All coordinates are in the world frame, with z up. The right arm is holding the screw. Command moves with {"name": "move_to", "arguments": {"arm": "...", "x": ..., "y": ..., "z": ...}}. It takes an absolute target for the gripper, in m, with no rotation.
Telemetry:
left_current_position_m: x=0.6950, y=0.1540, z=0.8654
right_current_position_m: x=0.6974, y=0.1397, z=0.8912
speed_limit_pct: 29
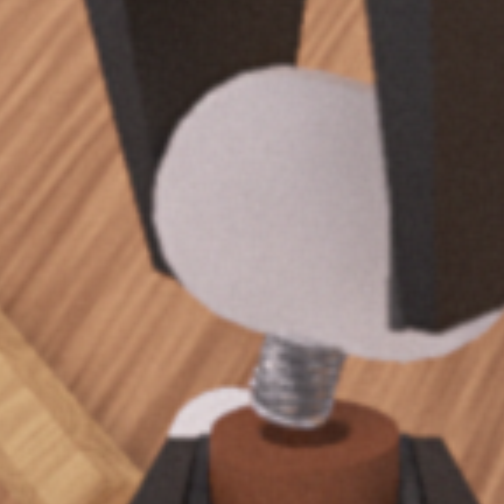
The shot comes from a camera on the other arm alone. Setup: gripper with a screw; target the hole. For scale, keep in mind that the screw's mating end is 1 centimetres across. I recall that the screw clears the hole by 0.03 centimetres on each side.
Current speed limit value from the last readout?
29%

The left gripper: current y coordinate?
0.1540

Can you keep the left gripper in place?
{"name": "move_to", "arguments": {"arm": "left", "x": 0.6950, "y": 0.1540, "z": 0.8654}}
